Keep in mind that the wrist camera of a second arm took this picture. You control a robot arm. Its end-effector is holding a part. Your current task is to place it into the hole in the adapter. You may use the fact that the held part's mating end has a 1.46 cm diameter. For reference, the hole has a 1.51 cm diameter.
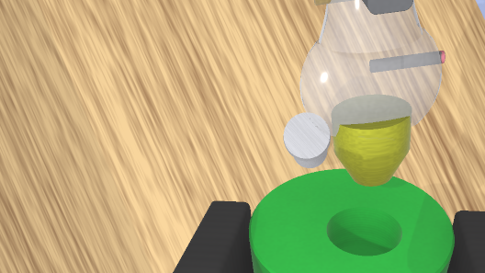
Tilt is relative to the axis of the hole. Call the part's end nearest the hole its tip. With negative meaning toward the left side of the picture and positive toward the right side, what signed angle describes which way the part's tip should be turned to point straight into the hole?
-5.7°
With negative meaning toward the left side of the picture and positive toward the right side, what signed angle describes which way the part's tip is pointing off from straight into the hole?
+5.7°
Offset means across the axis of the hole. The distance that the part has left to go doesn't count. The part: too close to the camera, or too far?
Too far
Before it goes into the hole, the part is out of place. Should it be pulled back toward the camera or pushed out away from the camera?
Pulled back
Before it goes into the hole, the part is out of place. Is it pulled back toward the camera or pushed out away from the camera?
Pushed out
